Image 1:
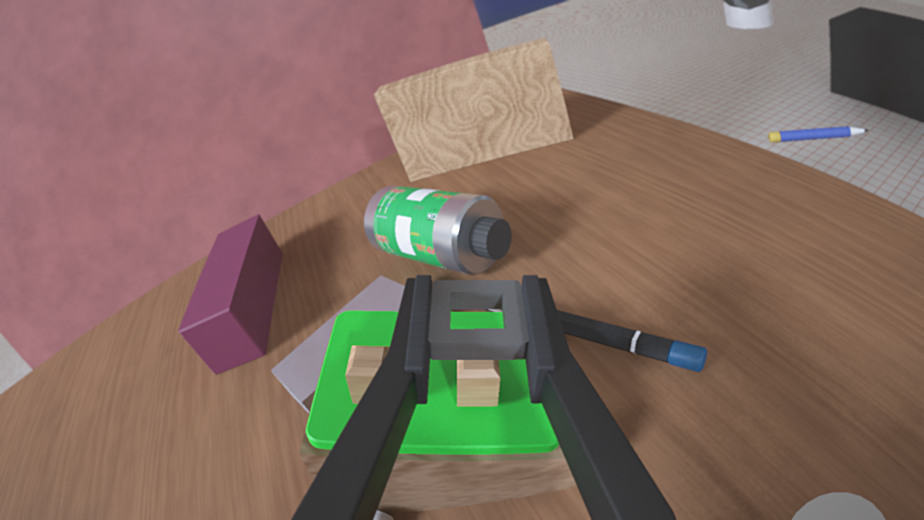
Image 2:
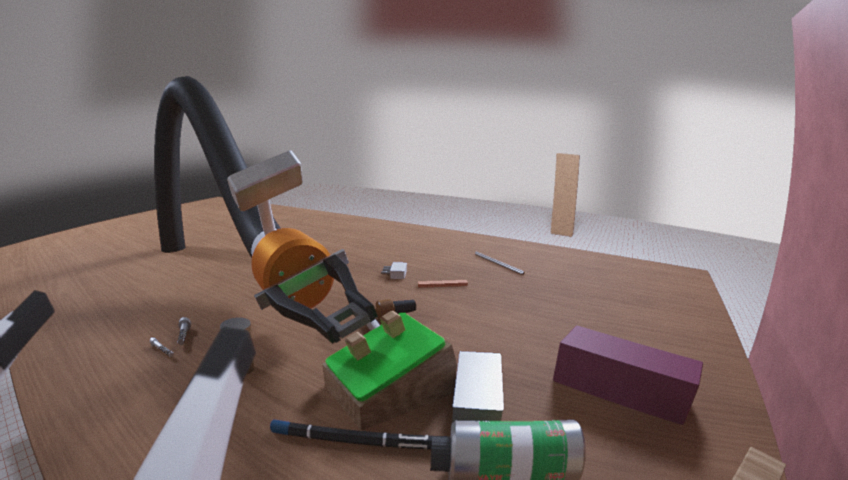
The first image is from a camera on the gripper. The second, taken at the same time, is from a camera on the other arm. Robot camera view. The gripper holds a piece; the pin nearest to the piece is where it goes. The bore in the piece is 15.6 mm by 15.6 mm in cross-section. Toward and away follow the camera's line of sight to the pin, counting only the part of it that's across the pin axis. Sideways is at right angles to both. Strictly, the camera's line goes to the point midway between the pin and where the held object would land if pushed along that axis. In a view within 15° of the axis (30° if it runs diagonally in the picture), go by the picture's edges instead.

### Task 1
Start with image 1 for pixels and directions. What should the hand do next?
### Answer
It's lined up and straight, so slide it straight on.
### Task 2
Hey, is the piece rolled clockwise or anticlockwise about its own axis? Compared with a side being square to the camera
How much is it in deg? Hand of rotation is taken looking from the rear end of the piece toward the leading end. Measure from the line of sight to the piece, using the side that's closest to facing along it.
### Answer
Anticlockwise, 3 deg
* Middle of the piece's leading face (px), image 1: [477, 327]
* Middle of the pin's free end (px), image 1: [478, 358]
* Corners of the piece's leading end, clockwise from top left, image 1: [433, 297], [518, 297], [526, 360], [429, 360]
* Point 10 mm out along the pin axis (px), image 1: [479, 335]
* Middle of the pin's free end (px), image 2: [354, 337]
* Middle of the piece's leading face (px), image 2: [348, 323]
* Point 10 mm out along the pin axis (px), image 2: [349, 327]
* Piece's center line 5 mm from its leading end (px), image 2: [346, 318]
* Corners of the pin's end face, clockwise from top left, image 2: [346, 337], [356, 332], [361, 336], [351, 342]
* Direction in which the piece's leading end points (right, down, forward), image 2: [0.24, 0.87, 0.43]
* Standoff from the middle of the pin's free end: 14 mm
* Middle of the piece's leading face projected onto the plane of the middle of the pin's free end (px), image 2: [354, 336]
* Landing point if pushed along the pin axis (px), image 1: [476, 358]
